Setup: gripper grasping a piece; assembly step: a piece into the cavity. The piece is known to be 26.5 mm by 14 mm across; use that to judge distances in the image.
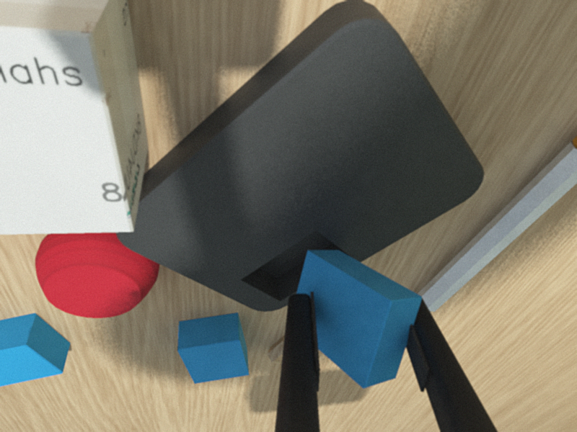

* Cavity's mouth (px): x=296, y=269
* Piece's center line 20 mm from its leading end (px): x=354, y=314
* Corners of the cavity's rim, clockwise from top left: x=240, y=279, x=316, y=230, x=352, y=258, x=280, y=301
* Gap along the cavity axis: 8 mm
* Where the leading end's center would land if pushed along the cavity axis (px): x=308, y=266
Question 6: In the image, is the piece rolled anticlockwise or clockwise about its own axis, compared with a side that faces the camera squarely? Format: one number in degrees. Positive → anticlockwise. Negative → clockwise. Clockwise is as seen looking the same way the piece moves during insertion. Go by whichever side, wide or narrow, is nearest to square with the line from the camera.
28
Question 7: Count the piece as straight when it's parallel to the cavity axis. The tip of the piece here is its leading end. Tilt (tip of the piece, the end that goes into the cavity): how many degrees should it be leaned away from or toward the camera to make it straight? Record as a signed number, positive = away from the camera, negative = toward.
-17°
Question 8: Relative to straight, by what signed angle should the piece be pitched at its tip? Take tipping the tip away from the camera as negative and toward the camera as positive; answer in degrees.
+17°
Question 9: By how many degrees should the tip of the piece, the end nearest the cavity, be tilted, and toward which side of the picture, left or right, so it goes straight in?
31° to the right
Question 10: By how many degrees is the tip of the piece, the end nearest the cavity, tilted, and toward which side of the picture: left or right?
31° to the left
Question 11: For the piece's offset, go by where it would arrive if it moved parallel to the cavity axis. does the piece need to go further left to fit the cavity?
yes
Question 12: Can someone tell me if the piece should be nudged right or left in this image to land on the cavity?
It should be nudged left.
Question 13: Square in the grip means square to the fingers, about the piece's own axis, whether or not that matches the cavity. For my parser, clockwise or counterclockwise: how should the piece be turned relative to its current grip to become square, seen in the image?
counterclockwise
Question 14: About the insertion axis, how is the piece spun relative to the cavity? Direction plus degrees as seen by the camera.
CCW 25°
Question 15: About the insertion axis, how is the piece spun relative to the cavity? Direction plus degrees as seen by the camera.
CCW 25°
